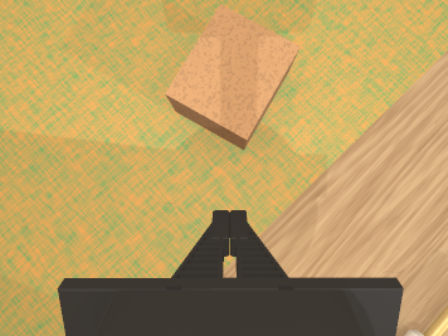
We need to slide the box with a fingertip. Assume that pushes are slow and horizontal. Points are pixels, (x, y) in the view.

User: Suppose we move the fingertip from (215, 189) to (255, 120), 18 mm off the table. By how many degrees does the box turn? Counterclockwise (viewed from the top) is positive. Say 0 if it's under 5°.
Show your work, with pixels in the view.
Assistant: In the view, it goes mostly up.
The center of mass is at (233, 81).
The push's line passes right of the center of mass.
Pushing up, right of the center of mass, turns it counterclockwise.
Answer: 21
